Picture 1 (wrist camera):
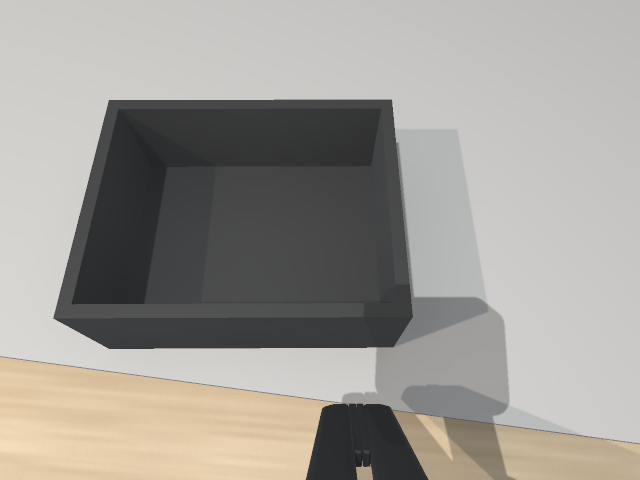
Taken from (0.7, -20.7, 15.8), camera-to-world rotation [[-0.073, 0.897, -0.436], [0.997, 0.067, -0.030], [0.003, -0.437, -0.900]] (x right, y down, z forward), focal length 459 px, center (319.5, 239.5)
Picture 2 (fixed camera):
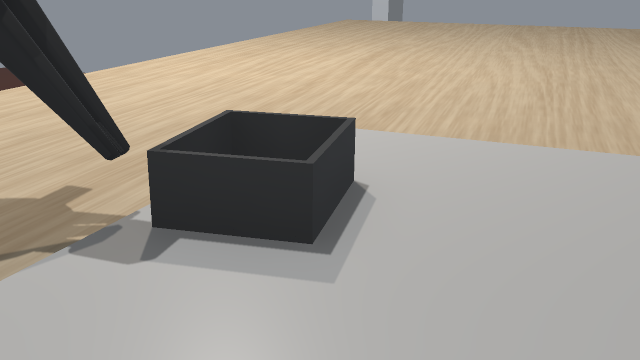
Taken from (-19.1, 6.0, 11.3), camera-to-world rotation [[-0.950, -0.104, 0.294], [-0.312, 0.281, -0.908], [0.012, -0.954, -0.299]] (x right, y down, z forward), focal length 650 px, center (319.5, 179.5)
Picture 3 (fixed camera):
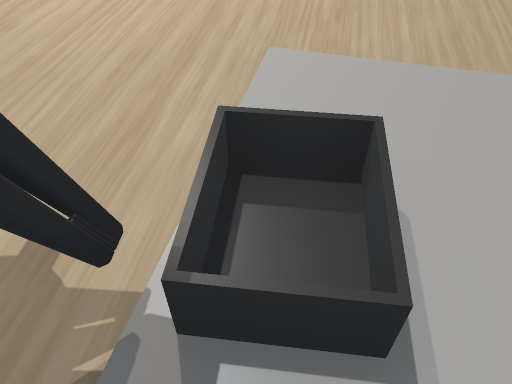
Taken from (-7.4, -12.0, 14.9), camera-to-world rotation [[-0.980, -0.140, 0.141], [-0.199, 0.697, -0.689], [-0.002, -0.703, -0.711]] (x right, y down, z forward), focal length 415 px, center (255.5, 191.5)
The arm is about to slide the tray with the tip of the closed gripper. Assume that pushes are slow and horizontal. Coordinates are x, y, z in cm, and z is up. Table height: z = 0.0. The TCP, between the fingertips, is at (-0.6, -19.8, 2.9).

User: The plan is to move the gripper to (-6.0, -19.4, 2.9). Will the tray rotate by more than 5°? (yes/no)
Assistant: yes
